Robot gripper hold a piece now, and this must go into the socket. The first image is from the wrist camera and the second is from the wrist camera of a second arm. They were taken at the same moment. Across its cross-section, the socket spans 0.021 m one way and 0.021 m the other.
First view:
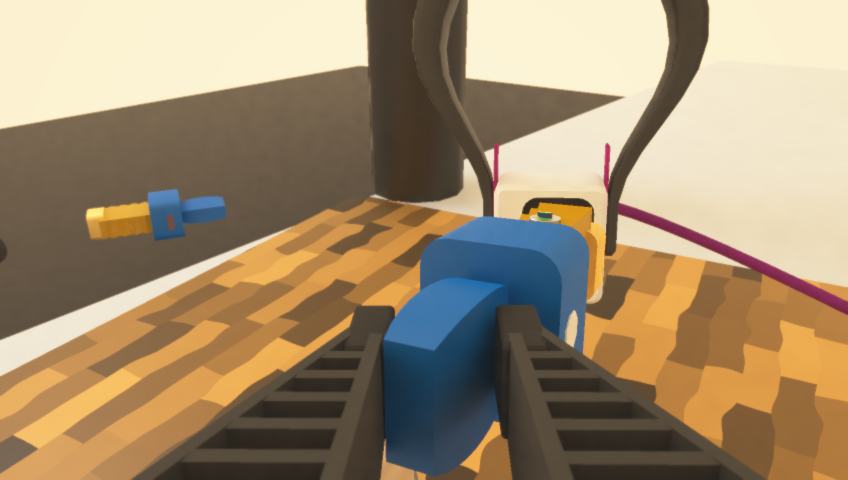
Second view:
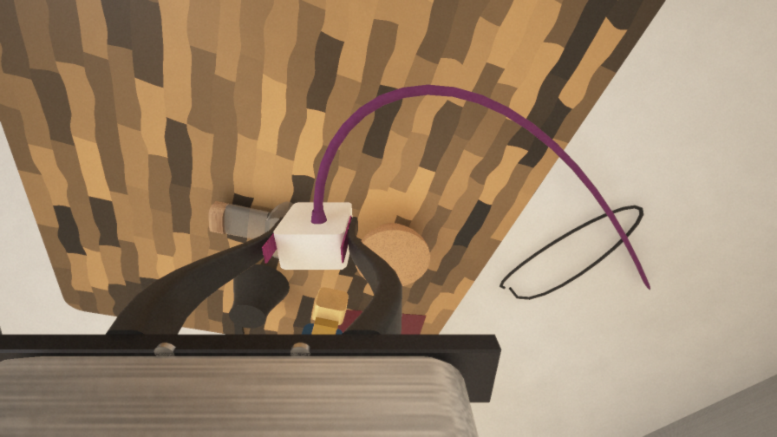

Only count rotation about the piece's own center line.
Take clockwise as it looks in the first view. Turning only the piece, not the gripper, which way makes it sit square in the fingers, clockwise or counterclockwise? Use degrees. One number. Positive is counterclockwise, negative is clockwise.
1
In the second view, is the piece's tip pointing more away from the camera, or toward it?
toward
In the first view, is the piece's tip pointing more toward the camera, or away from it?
away
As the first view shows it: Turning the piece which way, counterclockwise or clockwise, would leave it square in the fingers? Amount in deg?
counterclockwise, 1 degree
